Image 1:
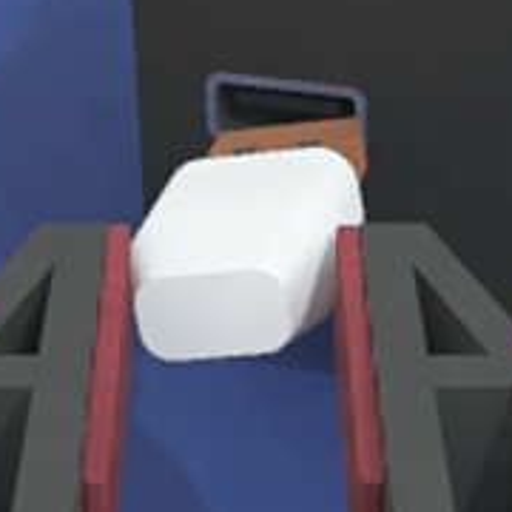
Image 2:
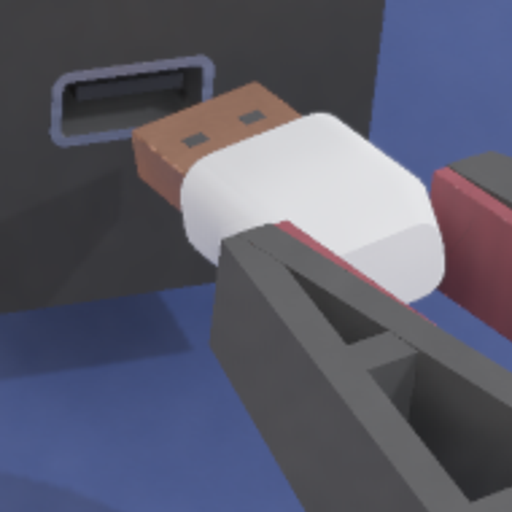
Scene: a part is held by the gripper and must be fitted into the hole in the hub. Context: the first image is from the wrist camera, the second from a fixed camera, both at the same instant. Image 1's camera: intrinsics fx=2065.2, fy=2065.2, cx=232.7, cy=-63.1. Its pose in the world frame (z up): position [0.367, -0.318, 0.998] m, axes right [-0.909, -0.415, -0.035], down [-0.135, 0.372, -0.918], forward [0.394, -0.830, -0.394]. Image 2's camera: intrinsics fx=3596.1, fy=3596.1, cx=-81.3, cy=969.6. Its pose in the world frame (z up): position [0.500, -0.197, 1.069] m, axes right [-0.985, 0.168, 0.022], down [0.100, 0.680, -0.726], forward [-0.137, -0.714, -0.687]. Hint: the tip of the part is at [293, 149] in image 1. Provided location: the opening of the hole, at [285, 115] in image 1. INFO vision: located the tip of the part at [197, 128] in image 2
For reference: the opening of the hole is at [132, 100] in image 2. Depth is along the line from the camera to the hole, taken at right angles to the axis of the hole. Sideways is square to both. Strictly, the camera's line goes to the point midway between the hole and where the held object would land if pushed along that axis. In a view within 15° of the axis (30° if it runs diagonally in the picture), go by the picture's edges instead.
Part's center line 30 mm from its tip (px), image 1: [219, 301]
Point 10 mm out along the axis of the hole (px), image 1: [251, 170]
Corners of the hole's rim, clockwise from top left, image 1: [215, 81], [355, 97], [356, 150], [217, 133]
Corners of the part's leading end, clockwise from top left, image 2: [129, 129], [256, 79], [263, 127], [138, 177]
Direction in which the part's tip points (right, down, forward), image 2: [-0.39, -0.53, 0.75]
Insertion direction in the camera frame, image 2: [-0.28, -0.66, 0.69]
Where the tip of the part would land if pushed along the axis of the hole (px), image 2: [166, 83]
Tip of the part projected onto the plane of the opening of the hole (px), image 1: [318, 106]
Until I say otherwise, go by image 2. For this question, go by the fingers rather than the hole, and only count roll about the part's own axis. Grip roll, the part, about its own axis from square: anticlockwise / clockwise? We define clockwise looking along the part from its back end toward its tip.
Anticlockwise
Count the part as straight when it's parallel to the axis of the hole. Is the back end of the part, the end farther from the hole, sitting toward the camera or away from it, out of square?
Toward the camera
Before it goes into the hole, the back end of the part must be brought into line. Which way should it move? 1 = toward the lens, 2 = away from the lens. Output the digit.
2
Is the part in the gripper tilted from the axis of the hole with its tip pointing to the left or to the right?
Left
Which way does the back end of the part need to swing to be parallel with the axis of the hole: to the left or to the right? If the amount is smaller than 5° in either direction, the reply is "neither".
Left
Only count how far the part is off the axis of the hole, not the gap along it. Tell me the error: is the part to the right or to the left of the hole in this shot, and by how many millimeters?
To the right, 3.2 millimeters
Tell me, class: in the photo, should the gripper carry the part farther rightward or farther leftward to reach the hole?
It should carry it farther leftward.
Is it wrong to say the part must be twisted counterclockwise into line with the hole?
Yes
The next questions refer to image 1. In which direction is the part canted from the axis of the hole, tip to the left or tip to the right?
Left
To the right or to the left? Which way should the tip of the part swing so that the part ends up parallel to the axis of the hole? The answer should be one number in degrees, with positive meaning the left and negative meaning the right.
-2
